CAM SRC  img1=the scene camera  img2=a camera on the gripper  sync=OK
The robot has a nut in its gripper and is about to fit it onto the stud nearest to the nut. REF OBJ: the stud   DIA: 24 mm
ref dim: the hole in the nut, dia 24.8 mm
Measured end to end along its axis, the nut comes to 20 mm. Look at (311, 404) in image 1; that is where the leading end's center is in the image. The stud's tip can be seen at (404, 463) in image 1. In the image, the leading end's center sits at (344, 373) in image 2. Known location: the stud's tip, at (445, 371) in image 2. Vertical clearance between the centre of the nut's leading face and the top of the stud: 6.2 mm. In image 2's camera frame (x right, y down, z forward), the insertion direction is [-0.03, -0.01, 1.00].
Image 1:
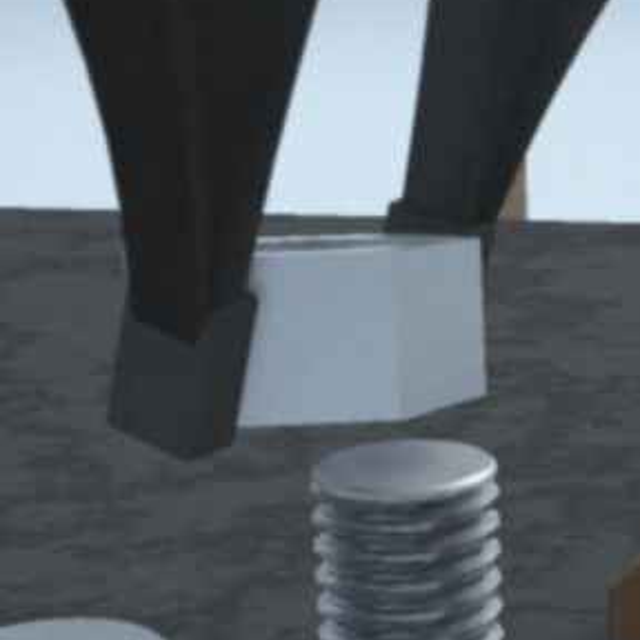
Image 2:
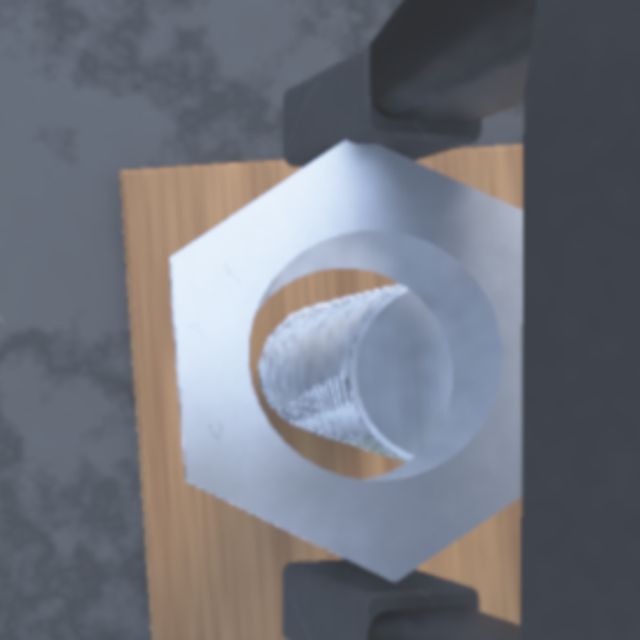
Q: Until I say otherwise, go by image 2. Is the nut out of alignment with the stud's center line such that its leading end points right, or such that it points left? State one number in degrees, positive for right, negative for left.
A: 3.8

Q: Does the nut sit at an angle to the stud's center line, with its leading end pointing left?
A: no

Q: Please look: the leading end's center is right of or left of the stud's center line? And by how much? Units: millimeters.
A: left, 13.6 mm

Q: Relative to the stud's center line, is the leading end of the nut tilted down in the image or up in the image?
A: down

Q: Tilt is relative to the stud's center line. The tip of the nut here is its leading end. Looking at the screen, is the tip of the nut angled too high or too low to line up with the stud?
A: Too low
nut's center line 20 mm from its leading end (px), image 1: (303, 248)
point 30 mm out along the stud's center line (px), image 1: (393, 227)
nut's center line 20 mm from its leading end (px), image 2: (374, 354)
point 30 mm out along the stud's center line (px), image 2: (539, 373)
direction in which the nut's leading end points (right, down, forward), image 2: [0.04, 0.09, 1.00]
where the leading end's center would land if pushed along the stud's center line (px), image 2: (333, 373)
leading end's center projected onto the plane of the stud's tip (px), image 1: (313, 452)
